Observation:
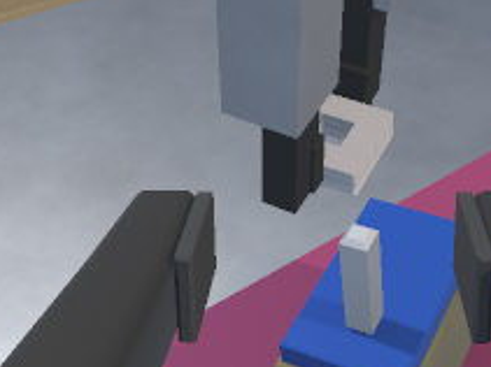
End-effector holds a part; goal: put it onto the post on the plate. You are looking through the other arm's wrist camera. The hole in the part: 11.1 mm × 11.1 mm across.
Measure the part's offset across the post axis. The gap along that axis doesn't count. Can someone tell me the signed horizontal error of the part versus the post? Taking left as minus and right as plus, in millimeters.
-6.7 mm
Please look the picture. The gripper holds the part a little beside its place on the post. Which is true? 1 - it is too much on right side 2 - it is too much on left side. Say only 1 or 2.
2
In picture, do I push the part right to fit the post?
Yes
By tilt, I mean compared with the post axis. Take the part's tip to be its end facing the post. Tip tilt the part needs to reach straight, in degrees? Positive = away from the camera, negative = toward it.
-4°
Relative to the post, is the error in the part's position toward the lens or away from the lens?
Toward the lens
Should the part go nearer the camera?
No
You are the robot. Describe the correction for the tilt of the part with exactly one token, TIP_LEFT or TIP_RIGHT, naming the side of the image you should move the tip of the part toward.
TIP_RIGHT
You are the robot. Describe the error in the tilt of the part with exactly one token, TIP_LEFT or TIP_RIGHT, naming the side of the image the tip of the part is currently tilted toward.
TIP_LEFT
